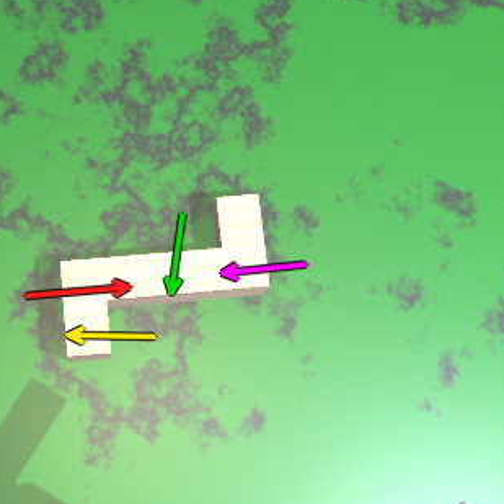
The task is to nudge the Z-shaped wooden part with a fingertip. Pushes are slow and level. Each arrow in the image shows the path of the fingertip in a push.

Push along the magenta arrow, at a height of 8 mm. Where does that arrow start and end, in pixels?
From (304, 264) to (222, 273)

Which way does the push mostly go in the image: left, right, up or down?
left

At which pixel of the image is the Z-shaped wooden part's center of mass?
(163, 278)

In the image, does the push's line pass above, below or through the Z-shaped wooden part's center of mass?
Through it

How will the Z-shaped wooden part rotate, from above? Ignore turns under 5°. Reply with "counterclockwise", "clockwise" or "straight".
straight
